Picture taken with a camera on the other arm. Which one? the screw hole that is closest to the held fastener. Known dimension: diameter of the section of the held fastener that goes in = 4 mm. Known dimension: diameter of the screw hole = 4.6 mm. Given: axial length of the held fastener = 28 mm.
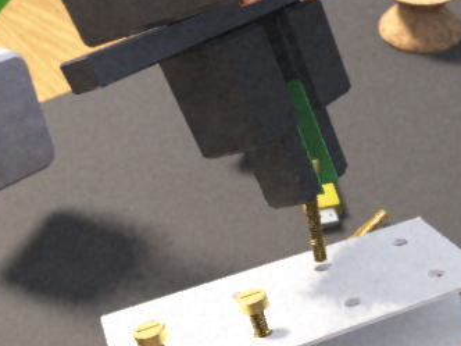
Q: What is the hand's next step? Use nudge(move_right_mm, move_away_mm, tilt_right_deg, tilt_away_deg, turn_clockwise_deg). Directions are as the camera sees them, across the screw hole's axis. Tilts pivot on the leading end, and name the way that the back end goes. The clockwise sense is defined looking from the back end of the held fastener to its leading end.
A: nudge(-0.1, -1.1, -4, -6, 0)
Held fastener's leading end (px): (320, 260)
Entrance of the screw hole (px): (322, 267)
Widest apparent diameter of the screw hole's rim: 16 px
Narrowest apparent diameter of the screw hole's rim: 7 px
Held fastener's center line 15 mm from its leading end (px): (312, 208)
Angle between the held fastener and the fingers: 13 deg
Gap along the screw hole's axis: 2 mm
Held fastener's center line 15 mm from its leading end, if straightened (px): (308, 211)
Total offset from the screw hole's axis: 1 mm
